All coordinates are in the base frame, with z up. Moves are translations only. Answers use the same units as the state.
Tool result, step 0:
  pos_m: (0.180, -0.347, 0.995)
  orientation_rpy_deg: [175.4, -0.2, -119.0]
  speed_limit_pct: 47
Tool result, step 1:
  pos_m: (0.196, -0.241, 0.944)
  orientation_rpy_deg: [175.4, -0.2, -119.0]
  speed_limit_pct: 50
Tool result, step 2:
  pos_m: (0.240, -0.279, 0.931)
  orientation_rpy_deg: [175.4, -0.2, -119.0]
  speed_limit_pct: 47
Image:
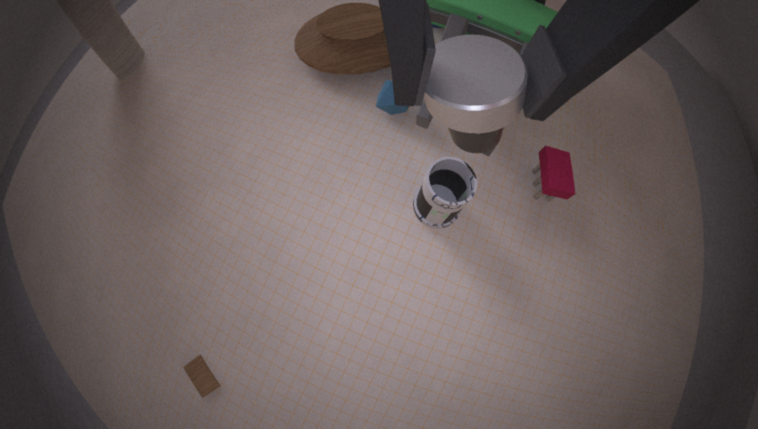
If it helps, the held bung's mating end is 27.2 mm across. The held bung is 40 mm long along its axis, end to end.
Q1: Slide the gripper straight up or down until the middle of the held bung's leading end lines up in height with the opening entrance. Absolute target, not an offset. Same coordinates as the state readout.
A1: (0.240, -0.279, 0.884)
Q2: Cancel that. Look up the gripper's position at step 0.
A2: (0.180, -0.347, 0.995)
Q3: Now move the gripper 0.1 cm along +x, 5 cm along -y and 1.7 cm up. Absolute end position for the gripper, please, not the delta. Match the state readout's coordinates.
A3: (0.241, -0.329, 0.948)
